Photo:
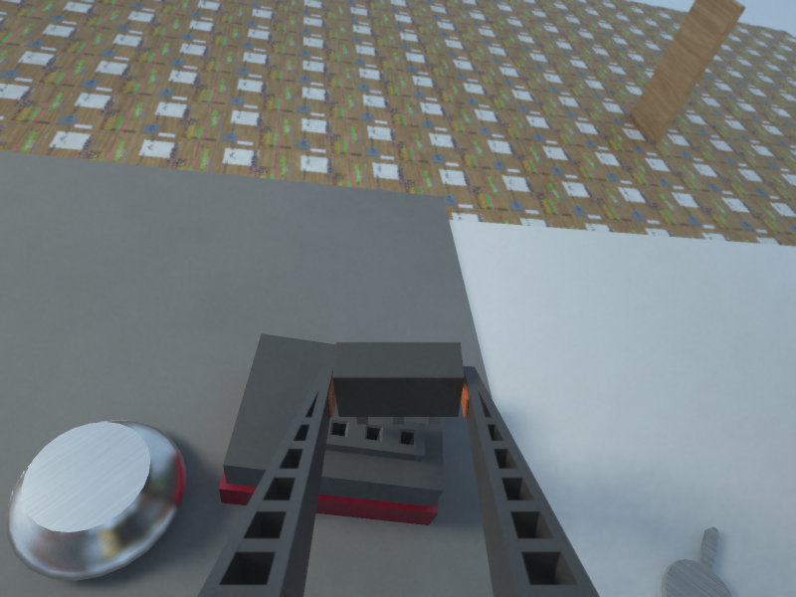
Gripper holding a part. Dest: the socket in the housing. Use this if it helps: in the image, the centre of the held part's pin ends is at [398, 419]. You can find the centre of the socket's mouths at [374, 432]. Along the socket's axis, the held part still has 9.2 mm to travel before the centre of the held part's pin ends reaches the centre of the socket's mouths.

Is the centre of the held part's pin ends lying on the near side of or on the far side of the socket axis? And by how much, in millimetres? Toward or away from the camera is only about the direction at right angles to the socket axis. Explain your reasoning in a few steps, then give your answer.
Bottom at [398, 419], socket at [374, 432]
Gap along the axis ≈ 9.2 mm
Pushed straight in, it lands at [393, 432]
Its miss has a component of 7.7 px to the far side
Scale that way ≈ 2.61 px/mm
Offset = 7.7 / 2.61 = 3.0 mm
=> Far side, 3.0 mm
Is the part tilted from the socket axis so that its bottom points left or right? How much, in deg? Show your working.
Bottom at [398, 419]
30 mm back along its center line: [398, 365]
If it were straight, that would be at [417, 370]
The difference has a component of 19.8 px left
At about 3.42 px/mm, that's 19.8 / 3.42 = 5.8 mm
Its top leans asin(5.8 / 30) = 11° that way, so its bottom points right
=> Right, 11°
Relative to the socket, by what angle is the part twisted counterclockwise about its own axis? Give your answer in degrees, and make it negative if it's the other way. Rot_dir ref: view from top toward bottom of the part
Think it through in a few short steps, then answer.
Across its bottom, its midline runs from [357, 419] to [439, 419]
Matched to the socket, that would run from [357, 418] to [439, 420]
So it's rolled about 2° counterclockwise
=> 2
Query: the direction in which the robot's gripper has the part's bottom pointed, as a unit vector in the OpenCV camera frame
[0.00, 0.70, 0.72]
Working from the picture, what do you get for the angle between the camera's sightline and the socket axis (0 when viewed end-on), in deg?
28°
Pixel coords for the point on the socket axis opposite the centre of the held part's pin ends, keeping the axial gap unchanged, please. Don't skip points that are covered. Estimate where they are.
[378, 420]
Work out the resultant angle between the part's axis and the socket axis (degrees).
11°
